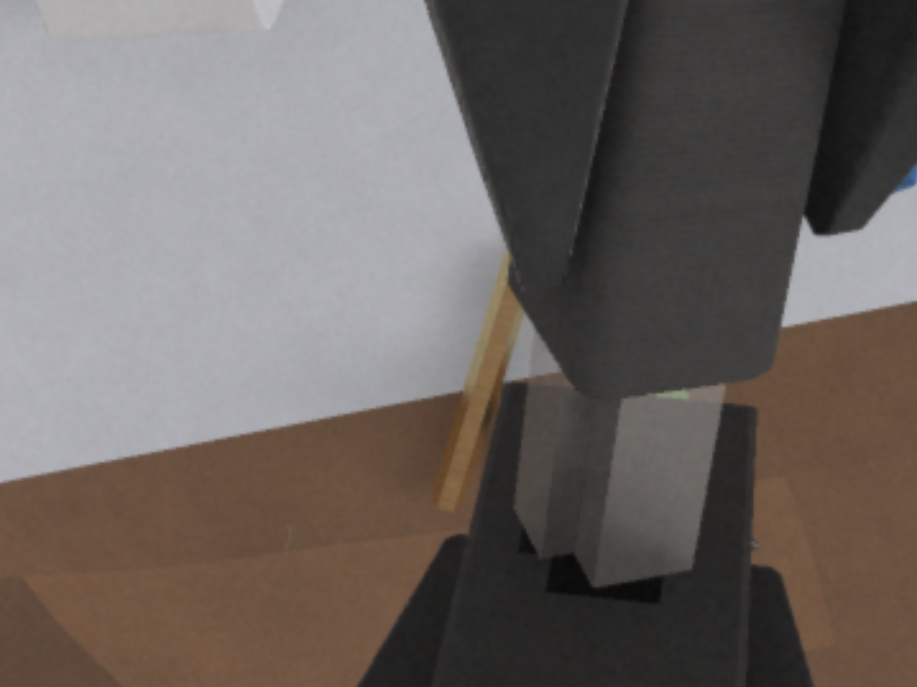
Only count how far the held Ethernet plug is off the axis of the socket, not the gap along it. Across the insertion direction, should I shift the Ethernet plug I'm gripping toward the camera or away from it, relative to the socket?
I should shift it away from the camera.

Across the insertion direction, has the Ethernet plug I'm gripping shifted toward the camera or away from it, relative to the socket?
It has shifted toward the camera.

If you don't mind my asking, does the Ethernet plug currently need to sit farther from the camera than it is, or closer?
farther

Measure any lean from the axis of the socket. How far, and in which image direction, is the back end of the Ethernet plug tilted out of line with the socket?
4° to the right

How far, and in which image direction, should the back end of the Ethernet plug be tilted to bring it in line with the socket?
4° to the left

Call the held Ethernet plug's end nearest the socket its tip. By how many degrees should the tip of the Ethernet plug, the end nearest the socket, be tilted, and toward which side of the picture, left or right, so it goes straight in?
4° to the right

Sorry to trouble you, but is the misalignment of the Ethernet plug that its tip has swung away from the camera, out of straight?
No

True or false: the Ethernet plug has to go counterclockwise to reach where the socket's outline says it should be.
False.

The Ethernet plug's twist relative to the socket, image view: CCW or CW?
CCW

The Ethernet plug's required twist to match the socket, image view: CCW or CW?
CW
